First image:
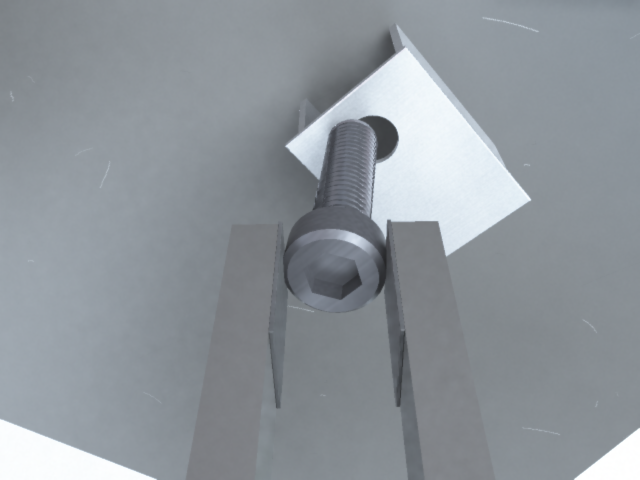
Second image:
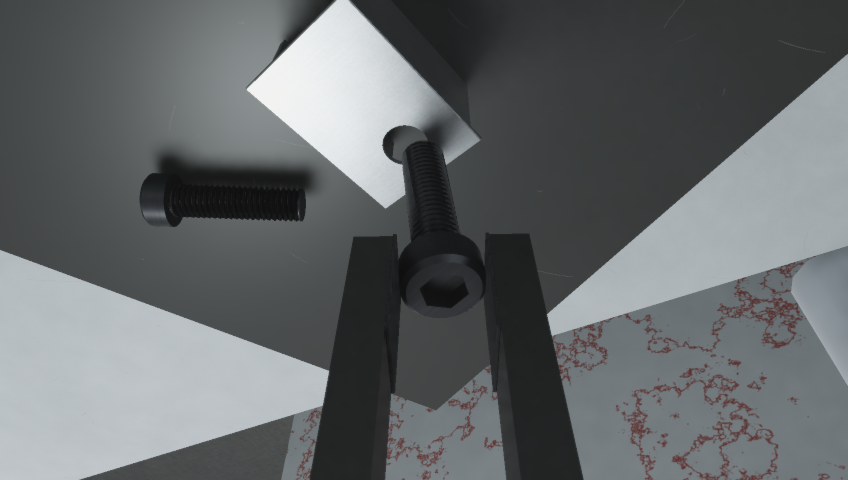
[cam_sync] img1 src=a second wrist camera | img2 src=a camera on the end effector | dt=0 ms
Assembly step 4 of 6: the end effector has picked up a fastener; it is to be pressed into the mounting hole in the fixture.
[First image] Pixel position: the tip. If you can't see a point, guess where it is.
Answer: (352, 140)
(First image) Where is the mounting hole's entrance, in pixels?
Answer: (372, 140)
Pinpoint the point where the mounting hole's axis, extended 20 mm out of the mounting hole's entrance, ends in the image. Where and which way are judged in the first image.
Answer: (376, 168)
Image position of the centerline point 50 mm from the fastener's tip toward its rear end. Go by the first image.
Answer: (340, 227)
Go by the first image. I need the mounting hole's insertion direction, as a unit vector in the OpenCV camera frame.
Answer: [0.00, -0.54, 0.84]
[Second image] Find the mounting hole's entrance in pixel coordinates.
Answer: (405, 145)
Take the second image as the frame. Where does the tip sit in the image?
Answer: (422, 158)
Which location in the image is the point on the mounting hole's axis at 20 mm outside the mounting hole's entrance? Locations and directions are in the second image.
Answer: (403, 176)
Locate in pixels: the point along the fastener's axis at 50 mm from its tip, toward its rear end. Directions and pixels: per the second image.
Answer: (436, 243)
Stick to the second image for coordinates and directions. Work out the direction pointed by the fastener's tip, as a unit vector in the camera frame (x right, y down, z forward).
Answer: [-0.09, -0.64, 0.76]
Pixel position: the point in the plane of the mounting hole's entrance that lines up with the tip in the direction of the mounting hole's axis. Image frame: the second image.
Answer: (422, 150)
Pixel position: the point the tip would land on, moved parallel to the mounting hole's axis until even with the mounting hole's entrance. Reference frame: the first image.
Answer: (352, 134)
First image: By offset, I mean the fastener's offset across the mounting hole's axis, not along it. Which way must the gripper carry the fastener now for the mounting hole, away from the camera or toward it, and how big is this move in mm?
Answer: Away from the camera, 3 mm.
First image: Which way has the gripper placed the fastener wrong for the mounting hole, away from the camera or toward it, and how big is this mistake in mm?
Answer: Toward the camera, 3 mm.
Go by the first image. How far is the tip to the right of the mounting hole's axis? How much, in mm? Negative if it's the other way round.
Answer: -6
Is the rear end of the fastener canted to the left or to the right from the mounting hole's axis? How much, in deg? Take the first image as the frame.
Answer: Left, 6.1°
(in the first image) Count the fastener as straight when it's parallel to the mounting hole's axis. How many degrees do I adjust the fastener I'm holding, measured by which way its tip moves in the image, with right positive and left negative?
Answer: -6.1°
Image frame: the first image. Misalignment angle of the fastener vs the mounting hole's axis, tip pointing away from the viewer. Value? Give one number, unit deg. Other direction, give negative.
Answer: -1.0
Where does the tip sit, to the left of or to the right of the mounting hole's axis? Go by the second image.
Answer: Right
